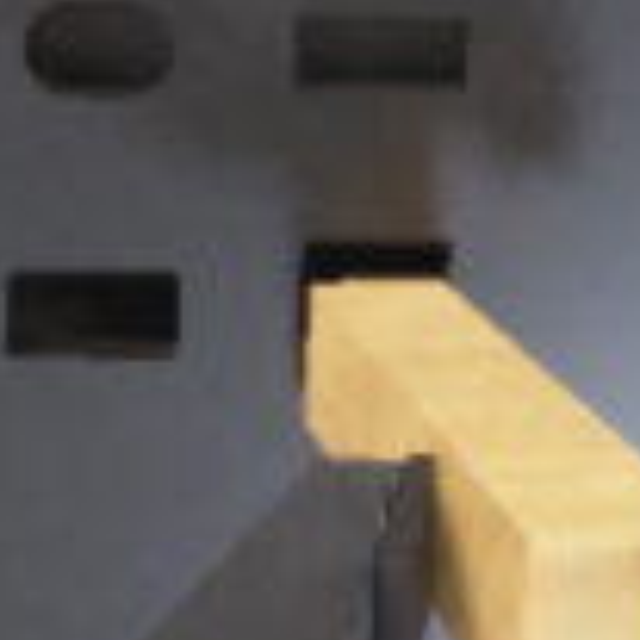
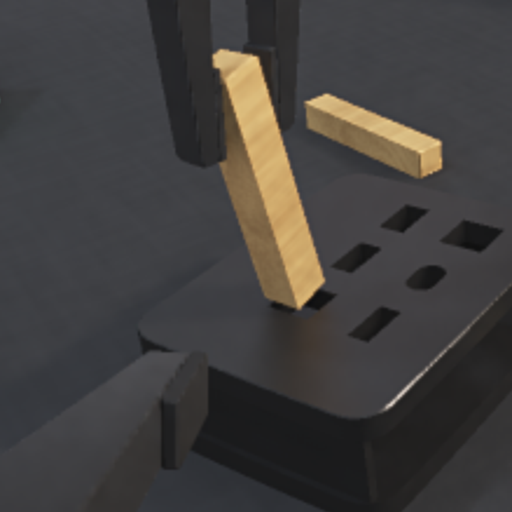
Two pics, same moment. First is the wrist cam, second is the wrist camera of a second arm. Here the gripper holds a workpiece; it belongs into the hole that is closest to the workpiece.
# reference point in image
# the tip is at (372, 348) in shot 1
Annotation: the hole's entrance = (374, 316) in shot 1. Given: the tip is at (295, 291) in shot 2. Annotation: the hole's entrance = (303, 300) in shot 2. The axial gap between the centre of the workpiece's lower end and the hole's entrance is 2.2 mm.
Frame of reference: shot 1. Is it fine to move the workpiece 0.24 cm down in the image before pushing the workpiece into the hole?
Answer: Not yet. That move goes the wrong way. Tilt the workpiece's tail end 11° left, pivoting on its tip. Shift the workpiece 0.24 cm up in the image. Then slide it straight in.

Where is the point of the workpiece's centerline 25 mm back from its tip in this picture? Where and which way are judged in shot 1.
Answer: (436, 421)

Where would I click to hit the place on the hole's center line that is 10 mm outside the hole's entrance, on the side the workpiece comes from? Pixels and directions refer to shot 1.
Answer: (375, 341)

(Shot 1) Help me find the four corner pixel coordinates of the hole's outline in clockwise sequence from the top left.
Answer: (305, 244), (447, 245), (444, 387), (301, 387)

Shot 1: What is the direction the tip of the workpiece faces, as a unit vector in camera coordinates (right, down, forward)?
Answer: [-0.28, 0.00, 0.96]

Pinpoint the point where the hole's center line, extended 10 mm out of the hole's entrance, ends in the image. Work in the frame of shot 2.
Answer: (298, 269)

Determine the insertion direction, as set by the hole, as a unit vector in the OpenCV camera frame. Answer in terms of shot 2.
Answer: [0.08, 0.94, 0.34]

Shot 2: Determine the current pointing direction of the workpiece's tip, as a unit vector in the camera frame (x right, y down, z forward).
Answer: [0.19, 0.85, 0.49]

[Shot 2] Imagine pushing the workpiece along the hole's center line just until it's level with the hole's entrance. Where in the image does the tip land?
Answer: (296, 297)

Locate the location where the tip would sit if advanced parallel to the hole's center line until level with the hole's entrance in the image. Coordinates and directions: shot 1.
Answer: (372, 342)

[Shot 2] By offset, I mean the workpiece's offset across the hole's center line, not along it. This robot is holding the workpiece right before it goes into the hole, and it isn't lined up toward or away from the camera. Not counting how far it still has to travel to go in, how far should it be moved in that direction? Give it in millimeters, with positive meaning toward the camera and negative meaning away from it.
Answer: +1.7 mm

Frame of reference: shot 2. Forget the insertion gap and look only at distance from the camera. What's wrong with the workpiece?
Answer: Too far from the camera.
